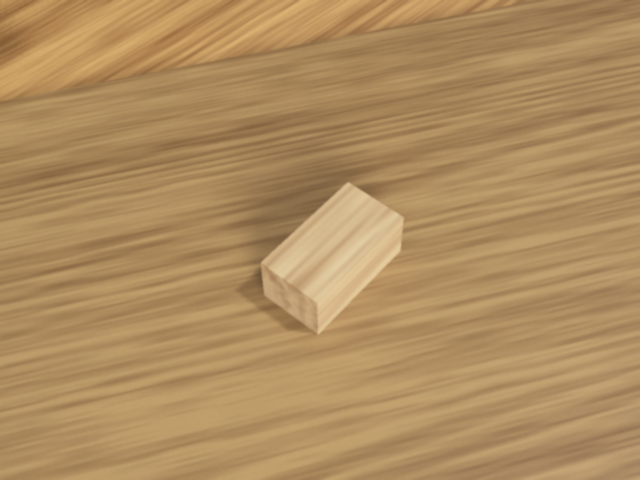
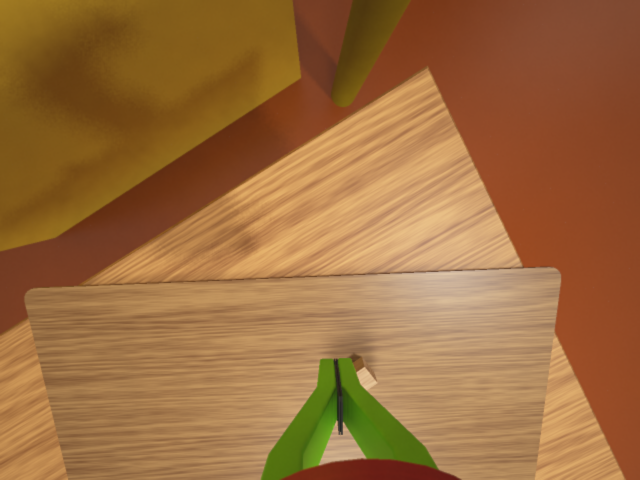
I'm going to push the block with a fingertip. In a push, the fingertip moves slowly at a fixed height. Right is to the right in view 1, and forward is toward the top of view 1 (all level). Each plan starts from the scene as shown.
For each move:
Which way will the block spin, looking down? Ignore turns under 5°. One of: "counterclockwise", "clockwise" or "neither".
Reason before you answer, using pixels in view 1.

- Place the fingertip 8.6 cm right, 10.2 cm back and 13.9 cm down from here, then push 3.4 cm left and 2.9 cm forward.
Center of mass: [333, 256]
Path: [444, 288] to [335, 216]
Looking along the push, its line passes 1.6 cm right of the center of mass.
Pushing on the right turns it counterclockwise.
Answer: counterclockwise

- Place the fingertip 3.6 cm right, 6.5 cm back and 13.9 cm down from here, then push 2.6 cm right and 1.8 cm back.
Center of mass: [333, 256]
Path: [289, 198] to [367, 239]
Looking along the push, its line passes 1.5 cm left of the center of mass.
Pushing on the left turns it clockwise.
Answer: clockwise

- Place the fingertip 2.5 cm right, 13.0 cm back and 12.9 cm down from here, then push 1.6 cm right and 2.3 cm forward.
Center of mass: [333, 256]
Path: [244, 351] to [300, 286]
The line of the push goes through the center of mass.
That leaves almost no lever to turn it.
Answer: neither

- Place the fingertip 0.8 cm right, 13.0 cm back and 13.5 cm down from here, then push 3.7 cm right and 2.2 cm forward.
Center of mass: [333, 256]
Path: [189, 361] to [316, 298]
Looking along the push, its line passes 1.1 cm right of the center of mass.
Pushing on the right turns it counterclockwise.
Answer: counterclockwise

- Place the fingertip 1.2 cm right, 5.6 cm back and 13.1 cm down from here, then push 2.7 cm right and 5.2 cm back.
Center of mass: [333, 256]
Path: [217, 163] to [294, 292]
Looking along the push, its line passes 1.8 cm right of the center of mass.
Pushing on the right turns it counterclockwise.
Answer: counterclockwise

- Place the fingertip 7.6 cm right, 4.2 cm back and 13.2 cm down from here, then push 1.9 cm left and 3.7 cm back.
Center of mass: [333, 256]
Path: [404, 135] to [353, 220]
The line of the push goes through the center of mass.
That leaves almost no lever to turn it.
Answer: neither
